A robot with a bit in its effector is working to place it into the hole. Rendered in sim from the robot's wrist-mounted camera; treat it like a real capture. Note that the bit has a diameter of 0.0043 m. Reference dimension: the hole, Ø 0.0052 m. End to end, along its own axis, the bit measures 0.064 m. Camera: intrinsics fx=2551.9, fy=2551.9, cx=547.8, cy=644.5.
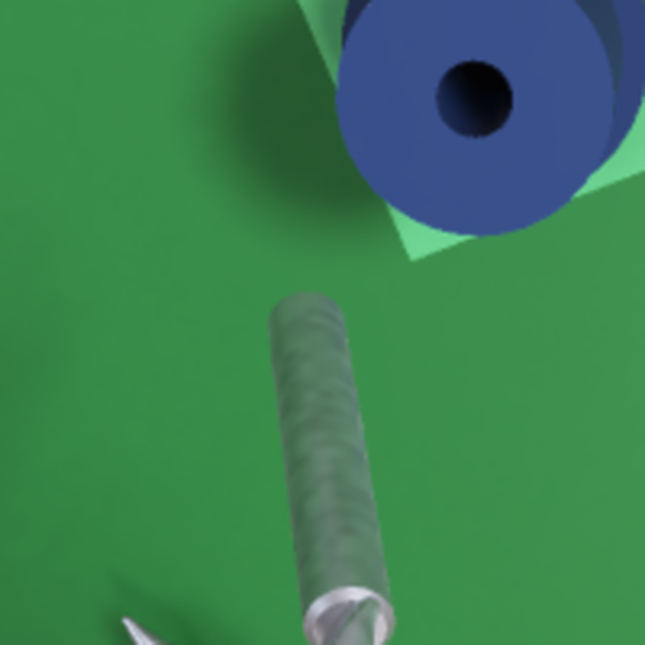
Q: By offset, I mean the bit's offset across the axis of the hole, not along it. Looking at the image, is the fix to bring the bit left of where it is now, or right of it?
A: The fix is to bring it right.
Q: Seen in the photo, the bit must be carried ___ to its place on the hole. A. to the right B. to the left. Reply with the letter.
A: A
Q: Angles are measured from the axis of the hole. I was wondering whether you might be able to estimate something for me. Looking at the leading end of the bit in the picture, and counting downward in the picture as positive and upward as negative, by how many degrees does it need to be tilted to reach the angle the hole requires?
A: +14°
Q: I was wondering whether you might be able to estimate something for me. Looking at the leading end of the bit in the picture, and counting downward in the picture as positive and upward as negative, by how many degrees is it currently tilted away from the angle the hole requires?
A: -14°
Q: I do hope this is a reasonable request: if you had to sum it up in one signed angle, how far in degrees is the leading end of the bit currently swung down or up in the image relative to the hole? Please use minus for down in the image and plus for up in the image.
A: +14°
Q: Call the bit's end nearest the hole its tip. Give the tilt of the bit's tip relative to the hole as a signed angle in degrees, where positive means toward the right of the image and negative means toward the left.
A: -12°
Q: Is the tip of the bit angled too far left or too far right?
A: Too far left
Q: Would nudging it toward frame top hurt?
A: No
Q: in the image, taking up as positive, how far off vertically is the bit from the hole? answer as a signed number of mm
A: -4.9 mm
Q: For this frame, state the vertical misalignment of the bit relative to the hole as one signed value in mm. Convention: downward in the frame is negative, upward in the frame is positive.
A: -4.9 mm
